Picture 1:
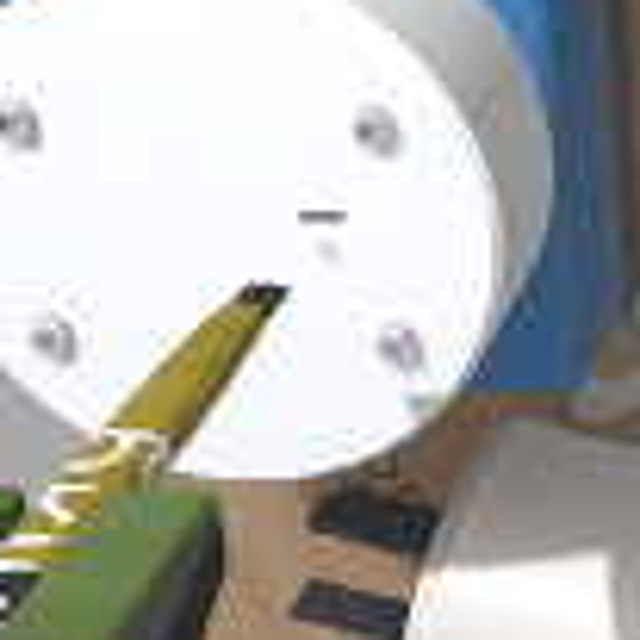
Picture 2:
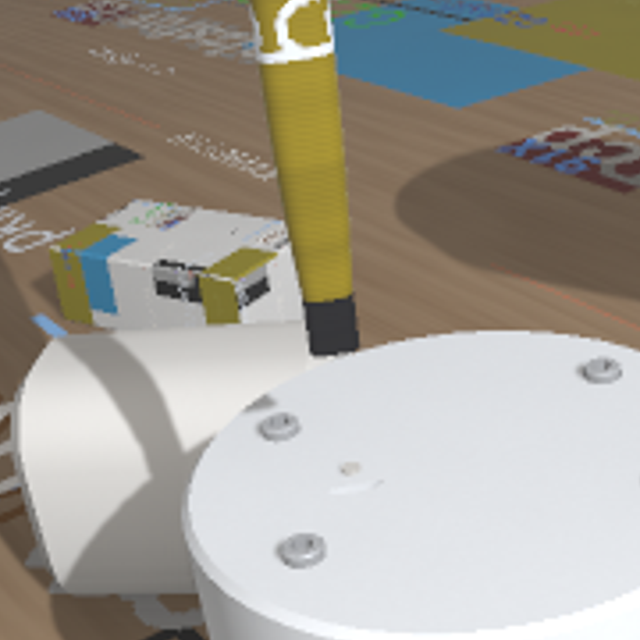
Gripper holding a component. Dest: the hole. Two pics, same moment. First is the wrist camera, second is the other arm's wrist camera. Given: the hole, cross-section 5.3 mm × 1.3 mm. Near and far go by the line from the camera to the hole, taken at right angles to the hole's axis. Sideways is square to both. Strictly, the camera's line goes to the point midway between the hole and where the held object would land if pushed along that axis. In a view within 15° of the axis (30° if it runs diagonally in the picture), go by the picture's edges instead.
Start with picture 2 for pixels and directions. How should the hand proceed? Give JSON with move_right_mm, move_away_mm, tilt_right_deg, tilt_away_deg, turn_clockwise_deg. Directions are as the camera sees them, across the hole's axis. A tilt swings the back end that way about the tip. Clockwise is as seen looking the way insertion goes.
{"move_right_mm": 0.0, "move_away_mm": 0.0, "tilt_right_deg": 0, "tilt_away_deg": 0, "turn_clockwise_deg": 0}
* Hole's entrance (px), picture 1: [322, 217]
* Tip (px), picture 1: [266, 287]
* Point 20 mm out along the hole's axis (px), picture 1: [244, 314]
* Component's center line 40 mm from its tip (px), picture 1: [62, 537]
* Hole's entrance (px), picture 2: [355, 488]
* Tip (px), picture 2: [335, 353]
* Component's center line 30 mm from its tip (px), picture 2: [293, 36]
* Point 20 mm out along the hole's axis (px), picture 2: [328, 302]
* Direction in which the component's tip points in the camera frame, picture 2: [0.06, 0.83, 0.55]
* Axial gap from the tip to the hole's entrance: 14.8 mm
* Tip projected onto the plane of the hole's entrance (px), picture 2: [355, 488]
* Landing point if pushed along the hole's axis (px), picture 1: [322, 217]
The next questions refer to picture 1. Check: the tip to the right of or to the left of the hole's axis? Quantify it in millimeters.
0.0 mm
